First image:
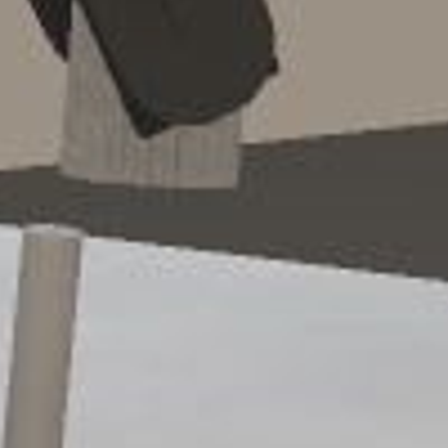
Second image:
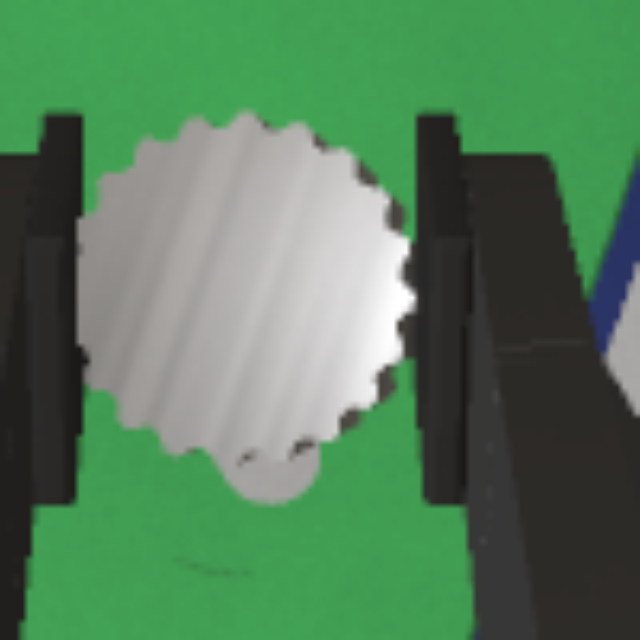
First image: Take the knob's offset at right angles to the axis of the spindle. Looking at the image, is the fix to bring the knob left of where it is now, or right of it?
The fix is to bring it left.

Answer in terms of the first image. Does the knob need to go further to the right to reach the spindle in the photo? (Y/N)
N

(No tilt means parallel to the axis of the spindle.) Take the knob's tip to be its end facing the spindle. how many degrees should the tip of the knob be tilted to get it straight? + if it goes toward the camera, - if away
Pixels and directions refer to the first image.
-5°

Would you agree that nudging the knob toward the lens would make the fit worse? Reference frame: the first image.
No

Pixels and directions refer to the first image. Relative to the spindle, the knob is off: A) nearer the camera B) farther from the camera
B

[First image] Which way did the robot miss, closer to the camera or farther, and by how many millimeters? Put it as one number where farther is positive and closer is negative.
+2.6 mm
